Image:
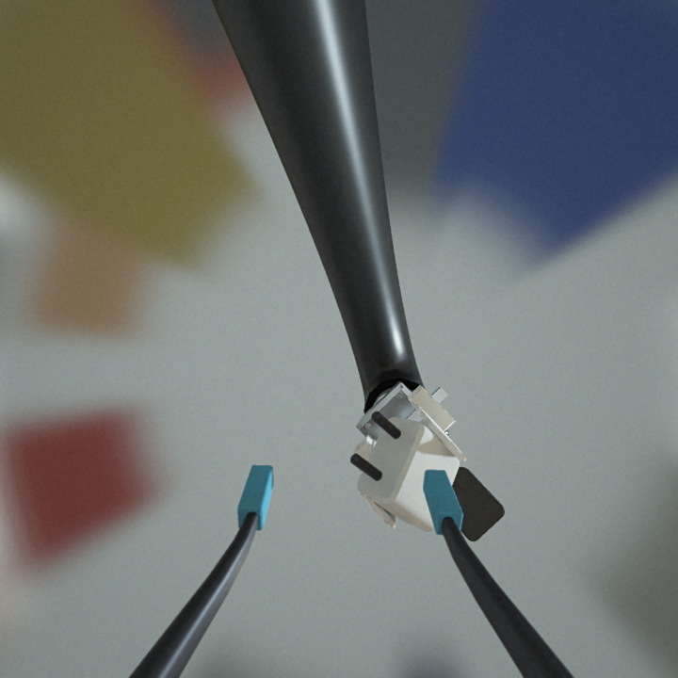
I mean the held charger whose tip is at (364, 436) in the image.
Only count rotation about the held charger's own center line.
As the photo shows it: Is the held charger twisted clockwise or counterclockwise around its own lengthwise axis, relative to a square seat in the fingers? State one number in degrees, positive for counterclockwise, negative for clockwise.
29

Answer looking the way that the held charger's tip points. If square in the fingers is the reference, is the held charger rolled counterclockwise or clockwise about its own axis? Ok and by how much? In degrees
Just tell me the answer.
clockwise, 29°

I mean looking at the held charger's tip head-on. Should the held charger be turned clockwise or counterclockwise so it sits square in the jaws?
clockwise

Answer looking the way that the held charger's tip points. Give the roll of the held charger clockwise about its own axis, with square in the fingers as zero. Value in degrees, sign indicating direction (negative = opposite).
29

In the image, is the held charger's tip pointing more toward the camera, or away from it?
toward
